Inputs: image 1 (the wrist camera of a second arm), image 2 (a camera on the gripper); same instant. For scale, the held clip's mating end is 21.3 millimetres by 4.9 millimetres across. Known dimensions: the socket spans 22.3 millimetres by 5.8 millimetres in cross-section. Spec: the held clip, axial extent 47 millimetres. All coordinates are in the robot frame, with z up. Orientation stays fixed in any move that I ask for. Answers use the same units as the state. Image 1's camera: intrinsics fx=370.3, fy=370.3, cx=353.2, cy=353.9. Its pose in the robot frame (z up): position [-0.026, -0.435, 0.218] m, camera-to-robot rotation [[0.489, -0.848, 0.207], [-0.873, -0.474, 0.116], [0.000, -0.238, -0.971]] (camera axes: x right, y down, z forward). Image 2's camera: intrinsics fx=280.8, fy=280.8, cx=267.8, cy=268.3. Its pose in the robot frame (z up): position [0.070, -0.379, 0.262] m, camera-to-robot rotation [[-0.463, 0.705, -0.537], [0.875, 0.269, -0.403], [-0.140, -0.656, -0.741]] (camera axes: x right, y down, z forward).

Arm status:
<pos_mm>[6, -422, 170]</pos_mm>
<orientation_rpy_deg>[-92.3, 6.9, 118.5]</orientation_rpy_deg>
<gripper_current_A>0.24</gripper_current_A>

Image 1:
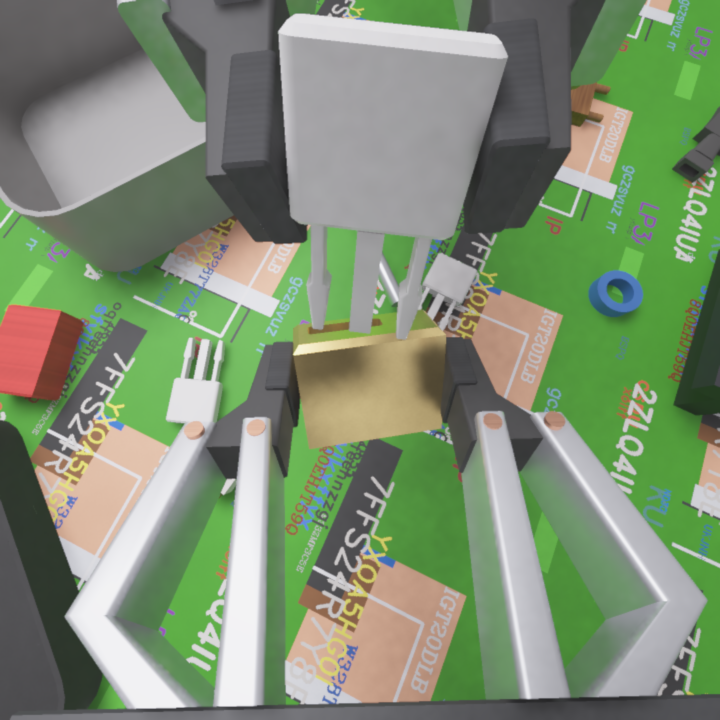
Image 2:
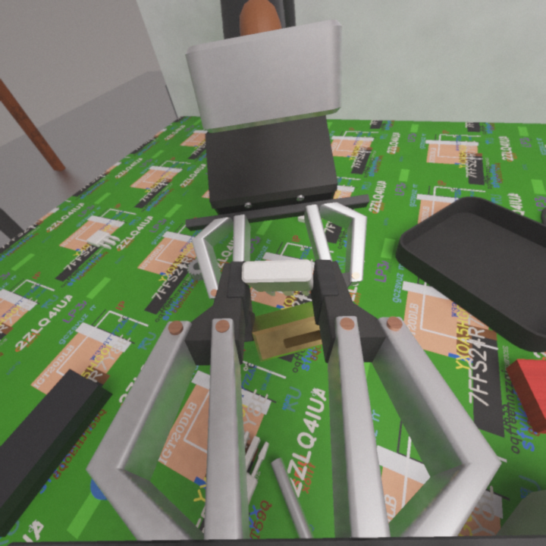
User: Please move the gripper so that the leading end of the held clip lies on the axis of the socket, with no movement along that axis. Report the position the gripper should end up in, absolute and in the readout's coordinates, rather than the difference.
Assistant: [22, -408, 146]

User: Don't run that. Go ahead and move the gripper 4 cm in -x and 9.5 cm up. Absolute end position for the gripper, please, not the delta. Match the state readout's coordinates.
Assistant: [-34, -422, 265]
